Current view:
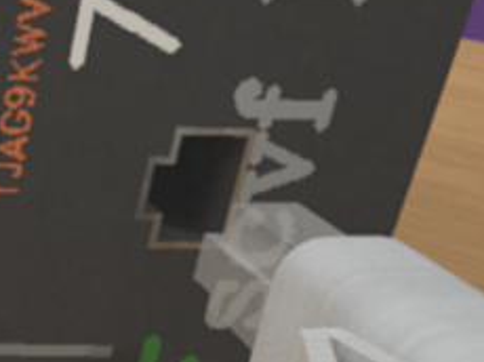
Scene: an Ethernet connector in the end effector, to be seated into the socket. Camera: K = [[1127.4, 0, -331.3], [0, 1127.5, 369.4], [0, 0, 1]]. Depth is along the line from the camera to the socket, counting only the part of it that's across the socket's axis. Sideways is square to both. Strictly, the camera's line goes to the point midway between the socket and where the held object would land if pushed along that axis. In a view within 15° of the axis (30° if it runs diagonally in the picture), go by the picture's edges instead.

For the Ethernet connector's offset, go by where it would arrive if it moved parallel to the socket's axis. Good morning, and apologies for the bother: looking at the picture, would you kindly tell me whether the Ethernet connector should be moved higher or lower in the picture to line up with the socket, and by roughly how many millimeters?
Higher, by 2.1 mm

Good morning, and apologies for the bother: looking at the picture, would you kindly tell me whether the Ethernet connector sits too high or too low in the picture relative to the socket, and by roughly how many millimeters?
Too low, by 2.1 mm

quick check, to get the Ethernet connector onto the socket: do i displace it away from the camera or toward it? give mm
toward the camera, 3.9 mm
